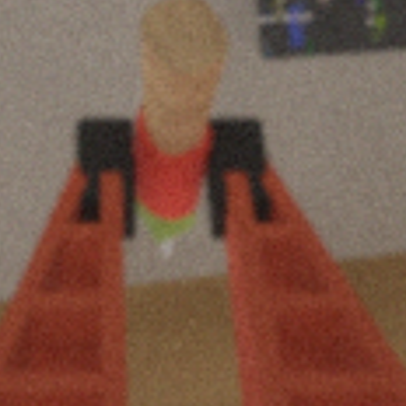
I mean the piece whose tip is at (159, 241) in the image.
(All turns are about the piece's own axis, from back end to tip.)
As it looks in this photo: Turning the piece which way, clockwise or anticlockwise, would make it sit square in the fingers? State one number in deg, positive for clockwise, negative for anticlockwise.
+27
